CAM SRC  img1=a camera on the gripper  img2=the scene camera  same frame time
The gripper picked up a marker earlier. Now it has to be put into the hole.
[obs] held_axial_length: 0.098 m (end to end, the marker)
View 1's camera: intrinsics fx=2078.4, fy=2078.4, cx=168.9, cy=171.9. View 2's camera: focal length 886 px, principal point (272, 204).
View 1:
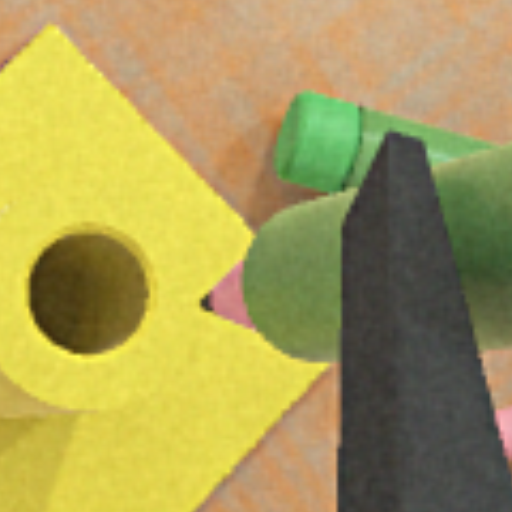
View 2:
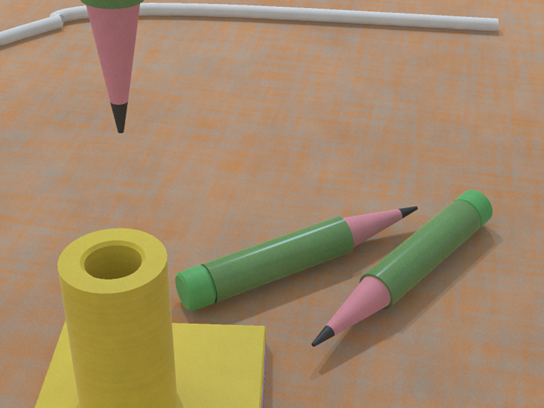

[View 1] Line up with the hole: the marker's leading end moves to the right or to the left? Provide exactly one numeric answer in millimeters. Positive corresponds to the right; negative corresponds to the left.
-4
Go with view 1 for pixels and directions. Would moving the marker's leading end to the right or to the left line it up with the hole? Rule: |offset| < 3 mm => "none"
left
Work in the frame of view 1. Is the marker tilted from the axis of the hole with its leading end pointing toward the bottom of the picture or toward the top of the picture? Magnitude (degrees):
up, 0.8 degrees
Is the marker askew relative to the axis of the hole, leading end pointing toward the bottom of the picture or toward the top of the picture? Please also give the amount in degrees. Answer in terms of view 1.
up, 0.8 degrees
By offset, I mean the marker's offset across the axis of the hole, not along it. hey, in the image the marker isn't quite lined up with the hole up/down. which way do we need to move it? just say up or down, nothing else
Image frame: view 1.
up
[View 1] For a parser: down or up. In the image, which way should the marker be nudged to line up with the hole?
up
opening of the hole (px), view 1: (89, 292)
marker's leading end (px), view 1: (205, 303)
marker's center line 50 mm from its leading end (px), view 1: (389, 269)
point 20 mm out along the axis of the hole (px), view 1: (128, 279)
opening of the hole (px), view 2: (112, 259)
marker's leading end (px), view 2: (120, 131)
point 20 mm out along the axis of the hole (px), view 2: (105, 195)
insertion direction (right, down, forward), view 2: [-0.01, 0.83, 0.55]
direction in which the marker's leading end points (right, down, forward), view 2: [-0.04, 0.84, 0.54]
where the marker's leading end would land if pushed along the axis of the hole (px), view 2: (133, 259)
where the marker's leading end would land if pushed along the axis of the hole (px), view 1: (121, 324)
